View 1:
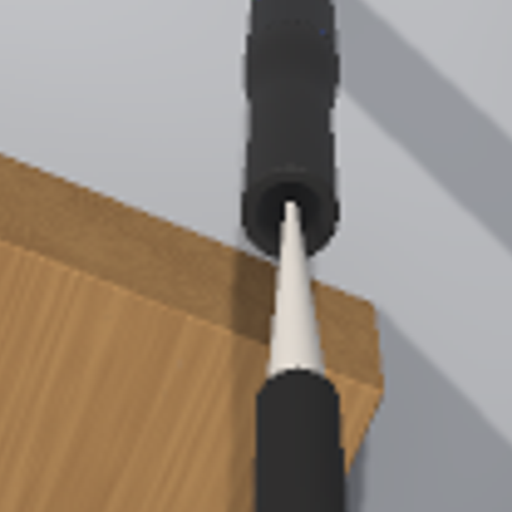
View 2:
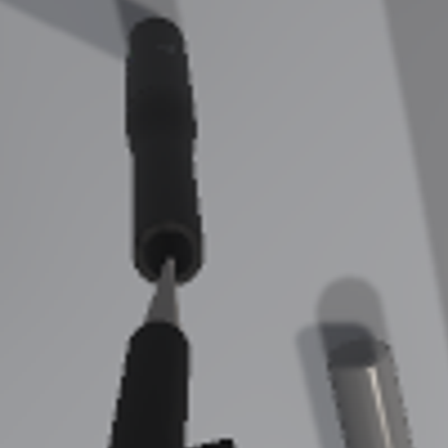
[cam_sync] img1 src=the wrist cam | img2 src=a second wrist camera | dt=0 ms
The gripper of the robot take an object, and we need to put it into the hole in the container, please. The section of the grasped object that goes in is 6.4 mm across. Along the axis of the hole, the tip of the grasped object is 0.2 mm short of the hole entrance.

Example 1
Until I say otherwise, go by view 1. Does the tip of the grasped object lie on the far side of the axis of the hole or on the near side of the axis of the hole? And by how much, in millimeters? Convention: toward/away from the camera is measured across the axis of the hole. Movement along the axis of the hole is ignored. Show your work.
View 1: tip at [291, 205], hole at [289, 214]
View 2: tip at [169, 261], hole at [168, 254]
Let g be the gap along the axis, d the offset away from view 1's camera, and s the offset to the right in view 1
s ≈ 0.1 mm
In view 1 it looks -1.1 mm out along the axis: 0.27 g + 0.96 d = -1.1
In view 2 it looks 1.2 mm out along the axis: 0.33 g - 0.92 d + 0.2 s = 1.2
Solving: g = 0.2 mm, d = -1.2 mm
So: near side, 1.2 mm
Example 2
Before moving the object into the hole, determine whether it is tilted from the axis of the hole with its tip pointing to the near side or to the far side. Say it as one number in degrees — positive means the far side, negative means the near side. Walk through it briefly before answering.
If it were straight, the object would be seen about 15° from end-on
It's seen about 22° from end-on
Its back end leans 22 - 15 = 7° to the far side, so its tip points to the near side
So: -7
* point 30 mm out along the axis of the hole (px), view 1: [289, 288]
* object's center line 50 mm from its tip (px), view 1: [297, 394]
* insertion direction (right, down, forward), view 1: [0.00, -0.27, 0.96]
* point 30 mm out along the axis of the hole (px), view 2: [172, 321]
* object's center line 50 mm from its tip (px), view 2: [159, 345]
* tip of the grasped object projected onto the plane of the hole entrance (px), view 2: [169, 261]
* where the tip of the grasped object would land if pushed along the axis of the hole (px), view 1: [291, 205]
